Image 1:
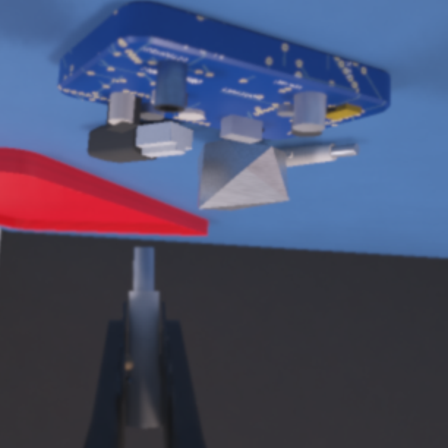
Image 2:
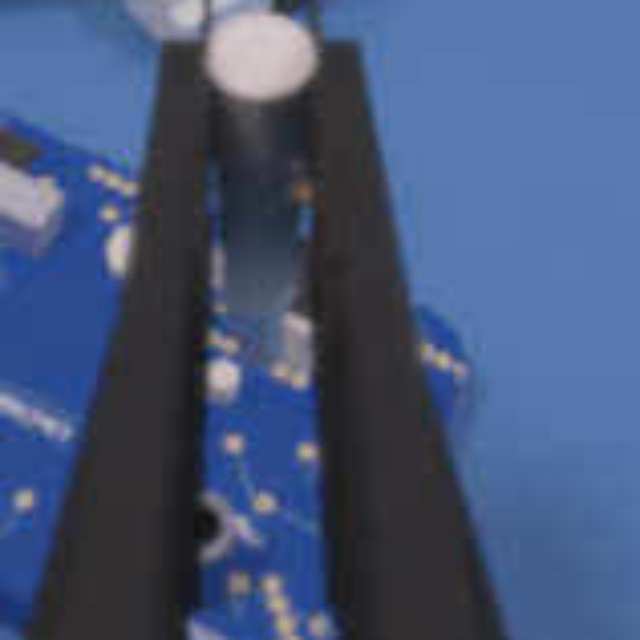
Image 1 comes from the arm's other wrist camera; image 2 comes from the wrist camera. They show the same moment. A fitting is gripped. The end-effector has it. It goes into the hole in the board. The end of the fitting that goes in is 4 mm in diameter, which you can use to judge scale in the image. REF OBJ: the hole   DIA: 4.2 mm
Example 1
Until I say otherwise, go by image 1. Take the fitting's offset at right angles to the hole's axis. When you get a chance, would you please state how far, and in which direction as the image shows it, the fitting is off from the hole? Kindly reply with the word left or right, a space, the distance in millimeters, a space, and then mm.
left 3.0 mm
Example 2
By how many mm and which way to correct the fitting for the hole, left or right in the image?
3.0 mm right
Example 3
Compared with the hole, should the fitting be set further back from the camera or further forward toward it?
Further back
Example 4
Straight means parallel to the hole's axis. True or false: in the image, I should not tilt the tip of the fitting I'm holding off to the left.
True
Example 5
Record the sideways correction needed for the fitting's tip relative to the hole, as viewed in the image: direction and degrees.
Right, 5°
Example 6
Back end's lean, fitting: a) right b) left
a
